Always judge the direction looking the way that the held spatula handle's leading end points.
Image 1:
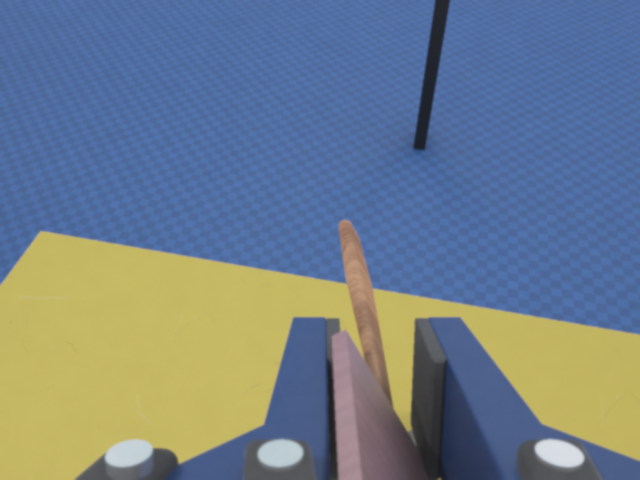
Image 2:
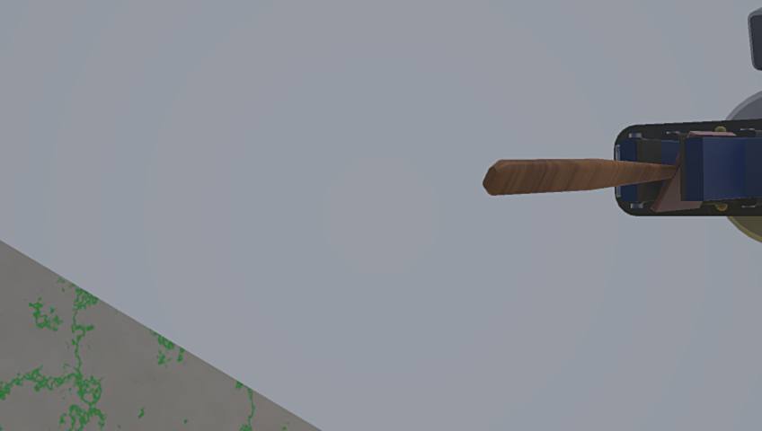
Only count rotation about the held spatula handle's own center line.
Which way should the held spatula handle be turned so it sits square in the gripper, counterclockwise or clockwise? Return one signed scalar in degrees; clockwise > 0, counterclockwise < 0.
30
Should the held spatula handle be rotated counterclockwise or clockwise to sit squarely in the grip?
clockwise
